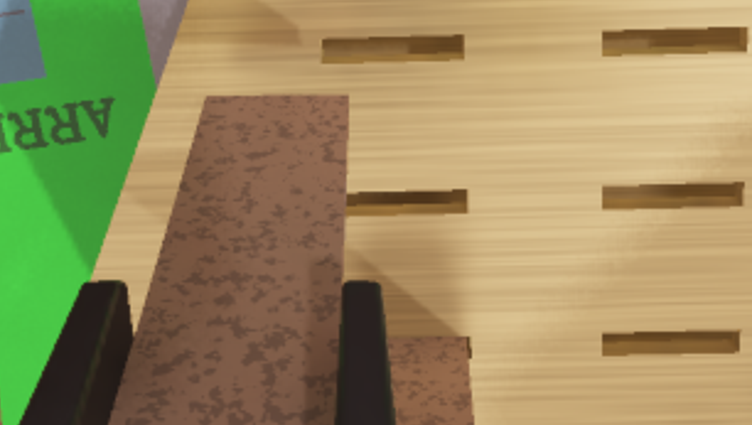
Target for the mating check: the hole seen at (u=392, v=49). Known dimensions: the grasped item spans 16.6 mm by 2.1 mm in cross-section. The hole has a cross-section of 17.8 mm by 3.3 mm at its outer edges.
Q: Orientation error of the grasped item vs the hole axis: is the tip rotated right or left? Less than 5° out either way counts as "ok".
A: ok
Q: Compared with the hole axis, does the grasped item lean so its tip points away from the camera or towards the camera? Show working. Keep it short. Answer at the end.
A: Tip at (278, 102)
50 mm back along its center line: (228, 405)
If it were straight, that would be at (203, 324)
The difference has a component of 79.0 px away from the camera
At about 12.1 px/mm, that's 79.0 / 12.1 = 6.5 mm
Its rear end leans asin(6.5 / 50) = 7° that way, so its tip points towards the camera
Answer: Towards
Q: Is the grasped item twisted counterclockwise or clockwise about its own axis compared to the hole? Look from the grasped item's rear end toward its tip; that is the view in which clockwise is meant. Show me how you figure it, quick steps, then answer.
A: Across its tip, its midline runs from (206, 103) to (349, 102)
Matched to the hole, that would run from (206, 105) to (349, 99)
So it's rolled about 2° clockwise
Answer: Clockwise
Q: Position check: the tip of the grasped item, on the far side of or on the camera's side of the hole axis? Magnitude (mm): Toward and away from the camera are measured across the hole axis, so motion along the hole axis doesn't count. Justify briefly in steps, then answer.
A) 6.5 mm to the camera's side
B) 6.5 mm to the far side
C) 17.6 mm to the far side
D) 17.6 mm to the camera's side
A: Tip at (278, 102), hole at (392, 49)
Gap along the axis ≈ 8.6 mm
Pushed straight in, it lands at (285, 79)
Its miss has a component of 50.0 px away from the camera
Scale that way ≈ 7.75 px/mm
Offset = 50.0 / 7.75 = 6.5 mm
Answer: B
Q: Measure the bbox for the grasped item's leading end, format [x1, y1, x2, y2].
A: [206, 93, 349, 111]
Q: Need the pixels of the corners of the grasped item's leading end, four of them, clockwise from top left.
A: (206, 94), (349, 93), (349, 110), (207, 111)
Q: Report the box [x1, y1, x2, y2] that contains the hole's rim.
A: [319, 34, 464, 64]
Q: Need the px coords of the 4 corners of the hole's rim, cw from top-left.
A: (319, 38), (464, 34), (464, 60), (320, 64)
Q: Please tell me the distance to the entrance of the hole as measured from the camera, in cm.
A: 14.3 cm
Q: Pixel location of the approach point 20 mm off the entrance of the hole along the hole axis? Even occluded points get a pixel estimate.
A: (389, 103)
